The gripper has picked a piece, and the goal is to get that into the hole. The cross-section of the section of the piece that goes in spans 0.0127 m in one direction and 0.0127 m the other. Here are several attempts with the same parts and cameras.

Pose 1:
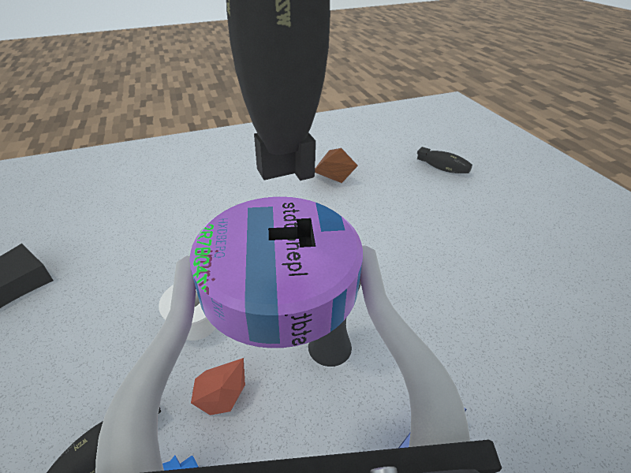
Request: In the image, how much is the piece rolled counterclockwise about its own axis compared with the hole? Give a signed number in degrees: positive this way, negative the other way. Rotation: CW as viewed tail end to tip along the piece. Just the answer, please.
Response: 18
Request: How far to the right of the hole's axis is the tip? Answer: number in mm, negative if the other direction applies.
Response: -1.7
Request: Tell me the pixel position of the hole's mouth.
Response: (291, 232)

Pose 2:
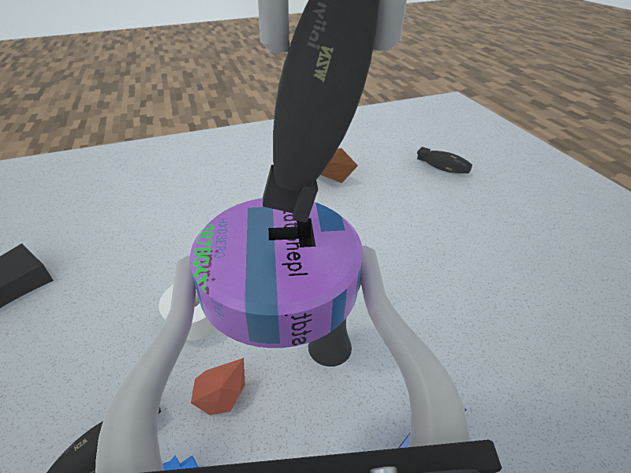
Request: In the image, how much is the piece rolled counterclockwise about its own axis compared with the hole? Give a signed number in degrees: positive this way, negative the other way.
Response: -2
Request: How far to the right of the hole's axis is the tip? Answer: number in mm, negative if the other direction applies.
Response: -1.9
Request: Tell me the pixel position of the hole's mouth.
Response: (291, 232)

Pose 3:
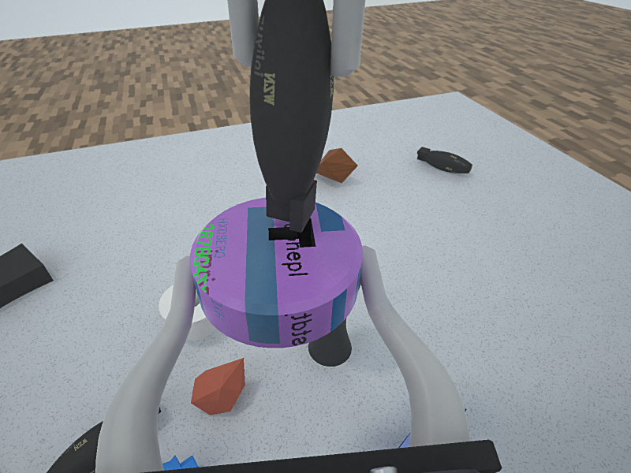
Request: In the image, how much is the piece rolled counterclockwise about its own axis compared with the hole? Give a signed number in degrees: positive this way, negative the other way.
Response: -23
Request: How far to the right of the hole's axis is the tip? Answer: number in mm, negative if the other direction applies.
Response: -0.5
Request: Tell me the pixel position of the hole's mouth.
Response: (291, 232)

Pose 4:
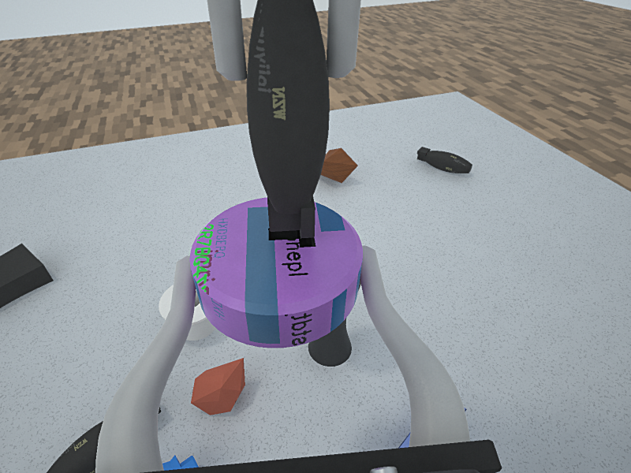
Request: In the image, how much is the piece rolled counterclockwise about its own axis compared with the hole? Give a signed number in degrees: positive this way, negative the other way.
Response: 0
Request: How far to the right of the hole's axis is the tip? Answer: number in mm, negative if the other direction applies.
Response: 0.0
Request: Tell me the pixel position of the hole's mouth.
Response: (291, 232)

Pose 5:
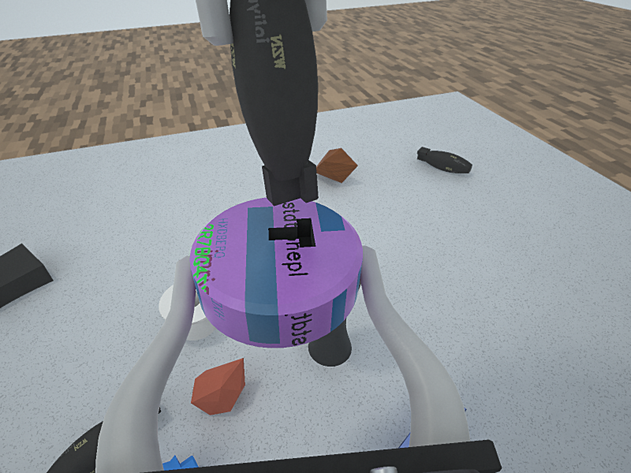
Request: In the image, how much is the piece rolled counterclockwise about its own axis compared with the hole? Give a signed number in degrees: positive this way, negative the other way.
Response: 21
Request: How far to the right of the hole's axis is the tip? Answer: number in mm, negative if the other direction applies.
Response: -0.1
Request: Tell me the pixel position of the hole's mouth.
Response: (291, 232)

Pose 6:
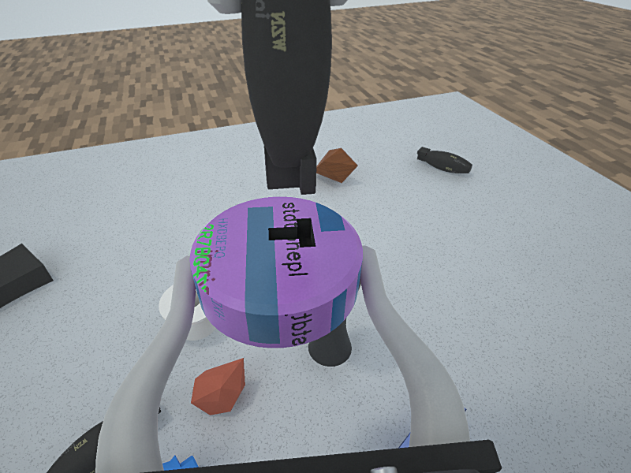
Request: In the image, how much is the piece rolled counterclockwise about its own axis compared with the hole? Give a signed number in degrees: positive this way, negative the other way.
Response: 3
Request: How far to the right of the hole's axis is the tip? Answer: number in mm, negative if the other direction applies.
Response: 0.0
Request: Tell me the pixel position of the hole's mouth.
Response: (291, 232)

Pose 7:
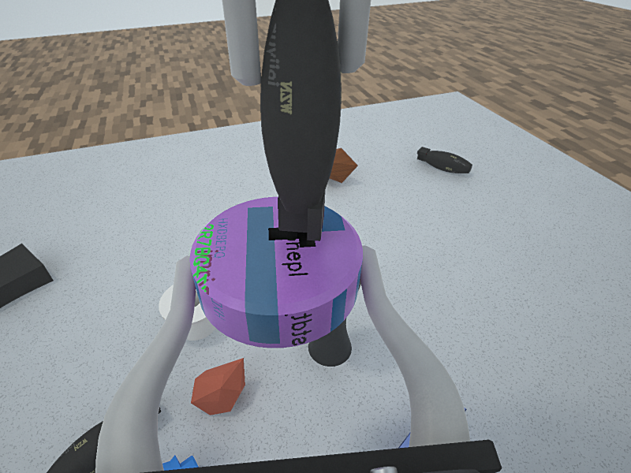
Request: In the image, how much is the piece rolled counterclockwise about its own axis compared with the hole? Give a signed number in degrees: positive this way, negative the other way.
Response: -12
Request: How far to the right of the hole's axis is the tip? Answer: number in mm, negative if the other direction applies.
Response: 3.1
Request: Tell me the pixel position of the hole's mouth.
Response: (291, 232)

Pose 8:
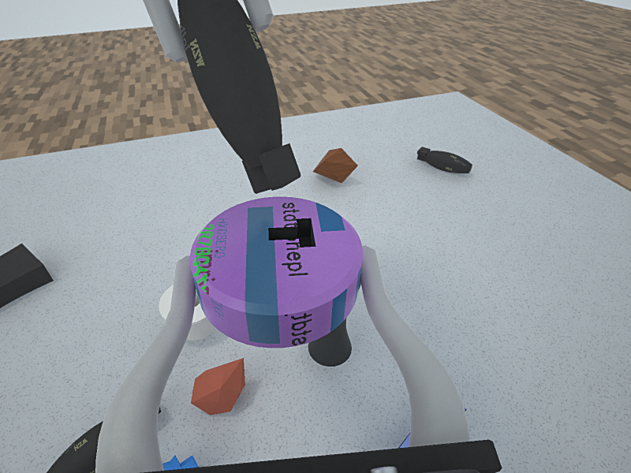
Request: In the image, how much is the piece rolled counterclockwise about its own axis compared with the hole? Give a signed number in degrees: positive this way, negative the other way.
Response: -27
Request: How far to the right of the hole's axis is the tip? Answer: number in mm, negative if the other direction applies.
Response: -4.2
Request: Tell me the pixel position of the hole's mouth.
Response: (291, 232)
